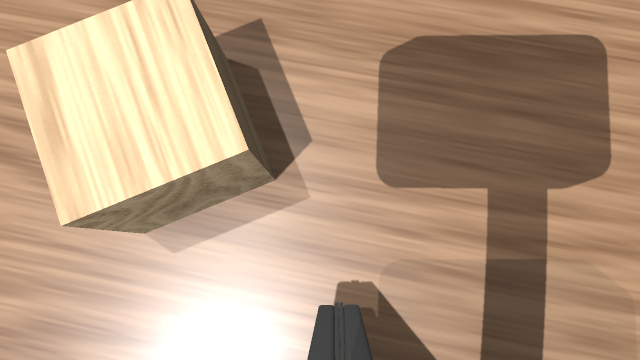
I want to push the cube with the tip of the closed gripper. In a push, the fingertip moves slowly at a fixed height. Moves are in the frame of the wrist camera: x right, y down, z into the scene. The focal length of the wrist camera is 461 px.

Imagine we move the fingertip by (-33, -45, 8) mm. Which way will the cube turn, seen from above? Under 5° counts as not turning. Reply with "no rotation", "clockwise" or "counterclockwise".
counterclockwise
